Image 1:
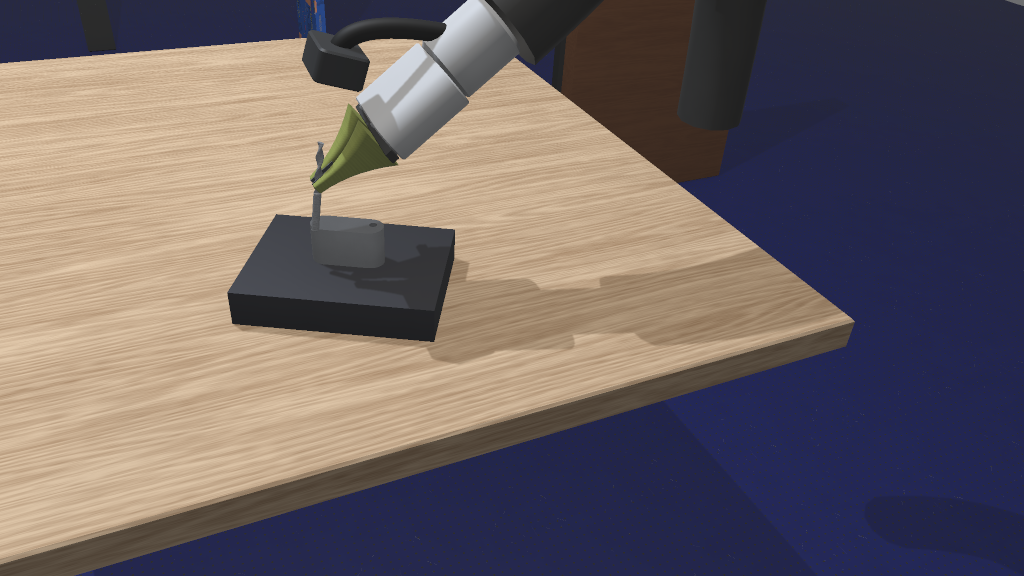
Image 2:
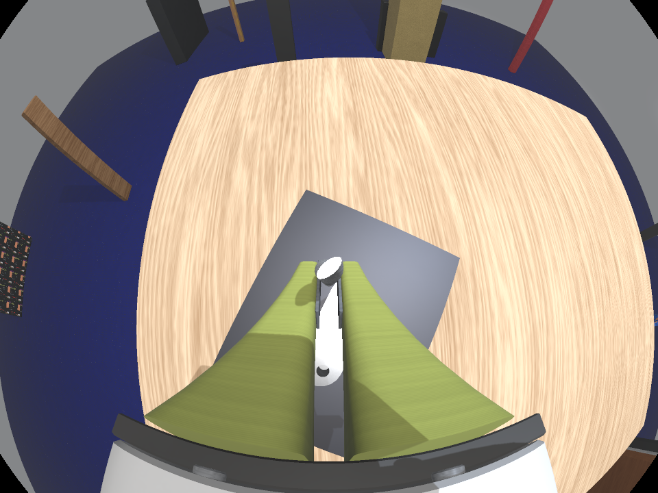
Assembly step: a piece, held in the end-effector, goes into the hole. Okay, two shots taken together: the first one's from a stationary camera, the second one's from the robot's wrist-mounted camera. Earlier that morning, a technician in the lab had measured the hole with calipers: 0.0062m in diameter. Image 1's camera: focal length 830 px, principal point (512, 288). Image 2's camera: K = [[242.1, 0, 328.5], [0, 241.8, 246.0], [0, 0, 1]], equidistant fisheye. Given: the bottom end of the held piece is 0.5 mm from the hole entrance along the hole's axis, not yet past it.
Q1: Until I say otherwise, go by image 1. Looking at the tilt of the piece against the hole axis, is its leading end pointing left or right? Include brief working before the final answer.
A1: Leading end at (315, 230)
50 mm back along its center line: (318, 170)
If it were straight, that would be at (309, 171)
The difference has a component of 9.0 px right
At about 1.4 px/mm, that's 9.0 / 1.4 = 6.4 mm
Its back end leans asin(6.4 / 50) = 7° that way, so its leading end points left
Answer: left
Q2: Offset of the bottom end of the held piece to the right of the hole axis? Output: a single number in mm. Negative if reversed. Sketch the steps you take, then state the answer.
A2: Leading end at (315, 230), hole at (373, 224)
Gap along the axis ≈ 0.5 mm
Pushed straight in, it lands at (315, 231)
Its miss has a component of 58.2 px left
Scale that way ≈ 1.32 px/mm
Offset = 58.2 / 1.32 = 44.1 mm
Answer: -44.1
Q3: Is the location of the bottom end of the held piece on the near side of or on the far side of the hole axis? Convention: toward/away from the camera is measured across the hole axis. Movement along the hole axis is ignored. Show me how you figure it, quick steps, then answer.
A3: Image 1: leading end at (315, 230), hole at (373, 224)
Image 2: leading end at (329, 280), hole at (322, 370)
Let g be the gap along the axis, d the offset away from image 1's camera, and s the offset to the right in image 1
s ≈ -44.1 mm
In image 1 it looks -3.0 mm out along the axis: 0.86 g + 0.5 d + 0.02 s = -3.0
In image 2 it looks -5.8 mm across the axis (right is positive): 1.0 d + 0.02 s = -5.8
Solving: g = 0.4 mm, d = -4.9 mm
Answer: near side
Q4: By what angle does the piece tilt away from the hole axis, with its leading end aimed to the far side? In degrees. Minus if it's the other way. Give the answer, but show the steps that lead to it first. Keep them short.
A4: If it were straight, the piece would be seen about 60° from end-on
It's seen about 62° from end-on
Its back end leans 62 - 60 = 2° to the far side, so its leading end points to the near side
Answer: -2
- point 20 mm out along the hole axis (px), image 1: (372, 202)
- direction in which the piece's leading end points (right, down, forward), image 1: [-0.17, 0.85, 0.50]
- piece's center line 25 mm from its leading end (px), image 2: (329, 278)
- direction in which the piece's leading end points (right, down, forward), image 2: [0.00, 0.17, 0.98]
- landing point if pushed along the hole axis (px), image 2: (329, 280)
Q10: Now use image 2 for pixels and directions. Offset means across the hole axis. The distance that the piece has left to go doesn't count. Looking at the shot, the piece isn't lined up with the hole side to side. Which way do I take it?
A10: Left
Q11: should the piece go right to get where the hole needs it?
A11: no
